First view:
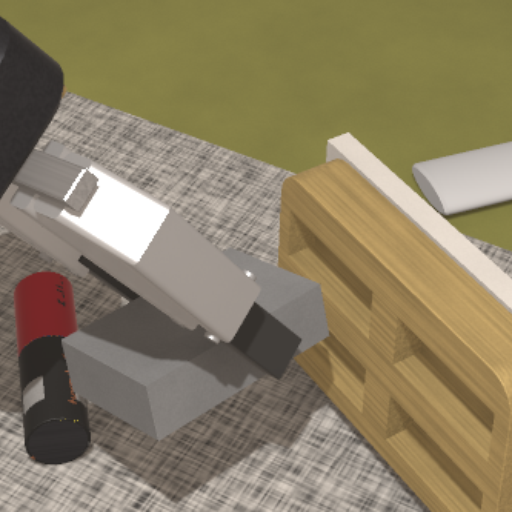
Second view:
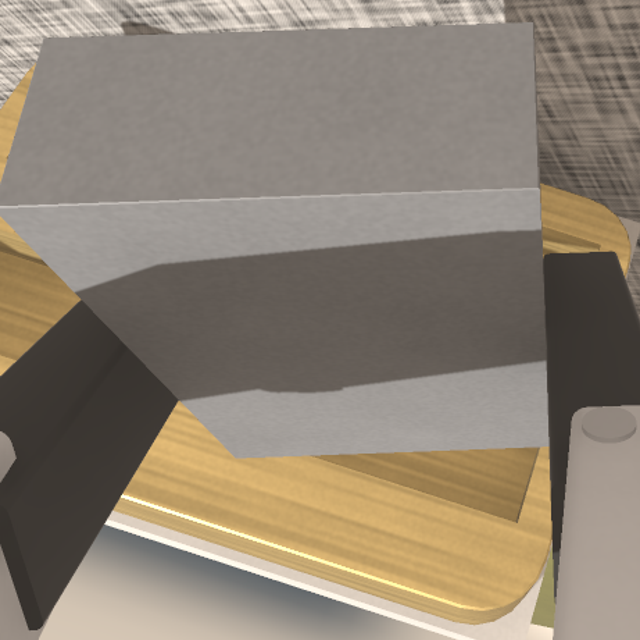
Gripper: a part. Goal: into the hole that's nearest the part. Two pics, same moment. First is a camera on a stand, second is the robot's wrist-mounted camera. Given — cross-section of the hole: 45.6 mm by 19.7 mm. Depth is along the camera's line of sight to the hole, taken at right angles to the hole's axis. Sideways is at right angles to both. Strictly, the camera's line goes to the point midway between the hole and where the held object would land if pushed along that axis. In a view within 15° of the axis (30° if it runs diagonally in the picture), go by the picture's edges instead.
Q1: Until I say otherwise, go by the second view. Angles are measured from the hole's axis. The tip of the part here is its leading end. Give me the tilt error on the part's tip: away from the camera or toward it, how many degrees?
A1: Toward the camera, 3°

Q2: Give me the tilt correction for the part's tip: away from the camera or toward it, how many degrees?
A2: Away from the camera, 3°

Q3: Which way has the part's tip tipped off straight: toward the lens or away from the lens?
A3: Toward the lens, by 3°.

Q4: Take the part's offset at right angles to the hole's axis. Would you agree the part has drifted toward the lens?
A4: Yes

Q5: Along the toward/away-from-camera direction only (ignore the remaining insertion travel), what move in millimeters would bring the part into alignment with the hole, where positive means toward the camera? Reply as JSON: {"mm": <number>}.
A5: {"mm": -1.7}

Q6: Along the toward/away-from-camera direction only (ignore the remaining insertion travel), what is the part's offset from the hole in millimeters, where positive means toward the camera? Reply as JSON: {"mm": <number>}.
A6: {"mm": 1.7}

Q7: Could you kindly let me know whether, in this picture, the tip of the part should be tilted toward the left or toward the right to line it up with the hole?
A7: The tip should be tilted toward the left.

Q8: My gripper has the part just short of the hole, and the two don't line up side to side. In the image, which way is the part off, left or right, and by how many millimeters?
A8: Left, 0.7 mm

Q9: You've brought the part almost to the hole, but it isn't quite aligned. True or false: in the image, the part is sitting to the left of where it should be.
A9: True

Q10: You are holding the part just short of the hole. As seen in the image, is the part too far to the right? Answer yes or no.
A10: No

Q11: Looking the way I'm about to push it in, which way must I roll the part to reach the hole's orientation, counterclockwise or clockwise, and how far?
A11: Clockwise, 18°.

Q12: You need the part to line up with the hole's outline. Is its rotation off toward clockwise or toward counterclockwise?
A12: It's off toward counterclockwise.

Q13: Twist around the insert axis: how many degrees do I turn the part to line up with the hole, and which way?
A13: 18°, clockwise
